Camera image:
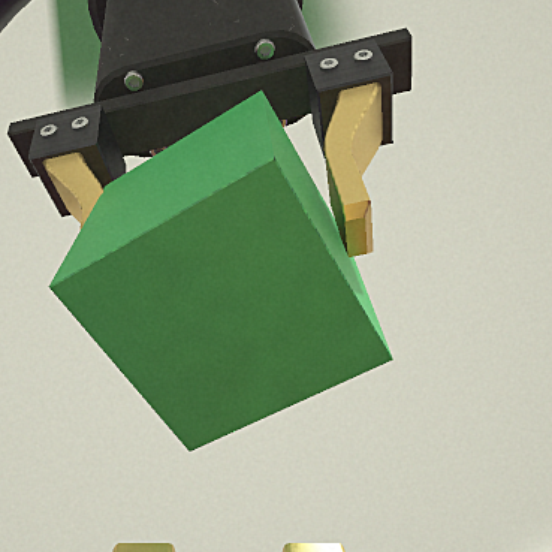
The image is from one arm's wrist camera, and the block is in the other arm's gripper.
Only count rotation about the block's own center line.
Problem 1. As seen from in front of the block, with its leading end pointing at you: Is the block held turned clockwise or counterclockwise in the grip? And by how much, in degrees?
18.4 degrees counterclockwise

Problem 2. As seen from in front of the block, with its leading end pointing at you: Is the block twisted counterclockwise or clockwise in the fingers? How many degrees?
18.4 degrees counterclockwise

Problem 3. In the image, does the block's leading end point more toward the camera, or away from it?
toward
